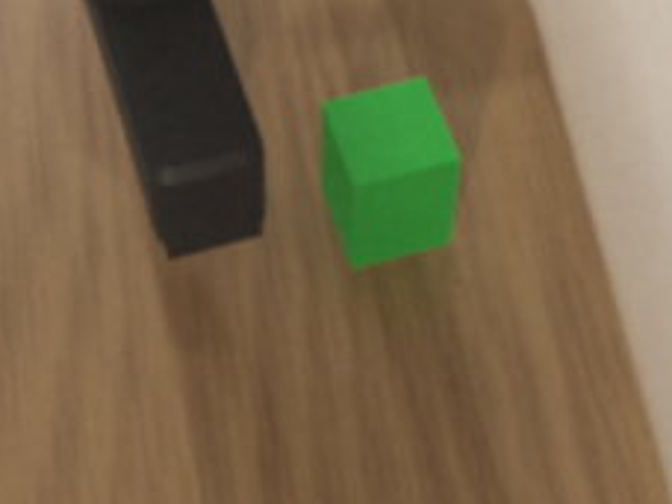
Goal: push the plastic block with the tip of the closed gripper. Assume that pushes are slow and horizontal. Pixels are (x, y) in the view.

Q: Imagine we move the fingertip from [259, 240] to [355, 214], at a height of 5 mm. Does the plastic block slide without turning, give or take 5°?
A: Yes
